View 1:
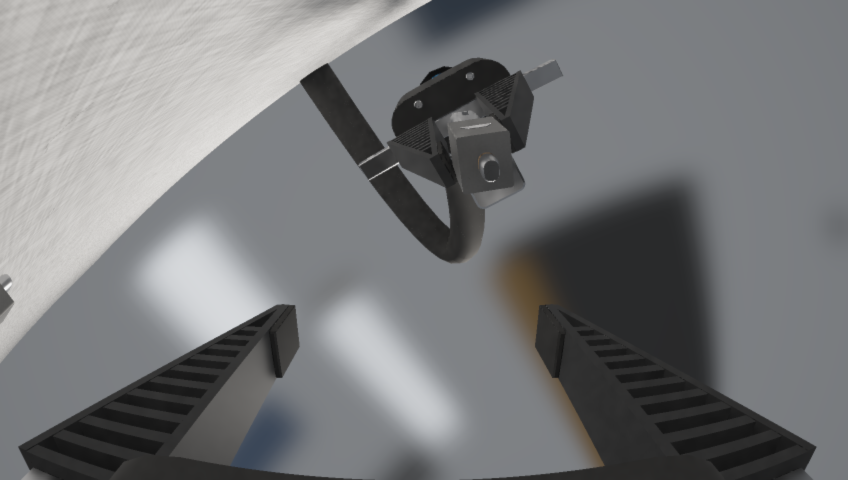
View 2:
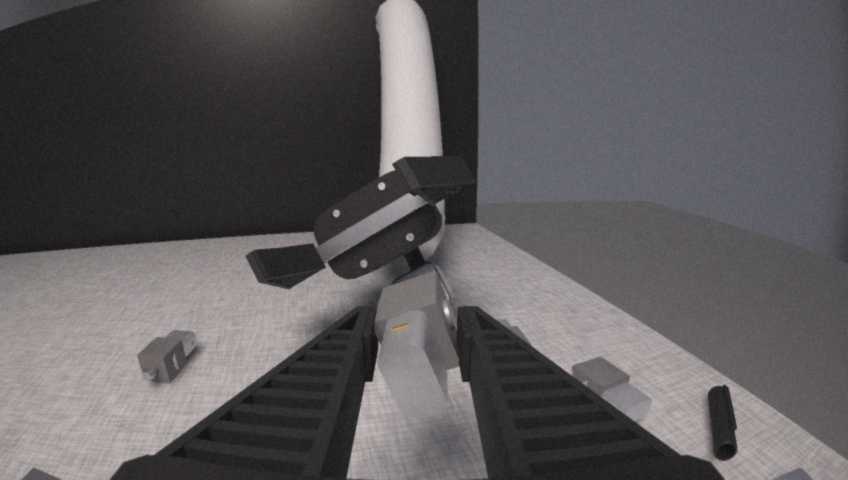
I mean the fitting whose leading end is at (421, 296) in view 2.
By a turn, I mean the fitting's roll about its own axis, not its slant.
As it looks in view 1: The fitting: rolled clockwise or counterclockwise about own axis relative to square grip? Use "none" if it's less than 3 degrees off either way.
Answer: Clockwise
